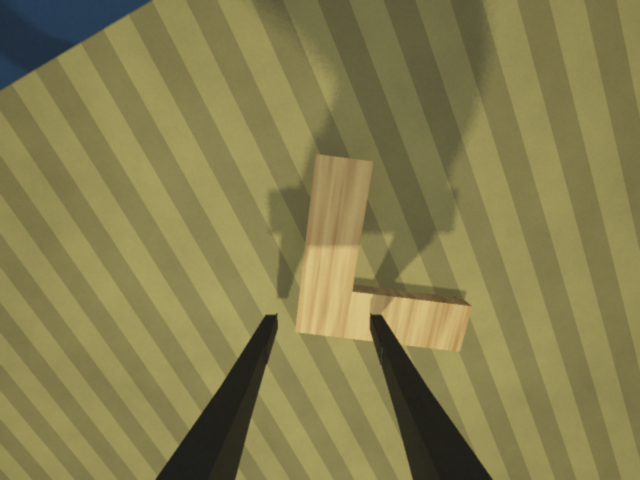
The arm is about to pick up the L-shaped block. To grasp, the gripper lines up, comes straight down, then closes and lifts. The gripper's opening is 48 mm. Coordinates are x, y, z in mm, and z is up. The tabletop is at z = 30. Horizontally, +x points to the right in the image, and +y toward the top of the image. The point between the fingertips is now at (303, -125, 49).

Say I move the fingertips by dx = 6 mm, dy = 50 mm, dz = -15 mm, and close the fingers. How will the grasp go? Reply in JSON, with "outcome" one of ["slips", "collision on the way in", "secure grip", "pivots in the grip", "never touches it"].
{"outcome": "secure grip"}
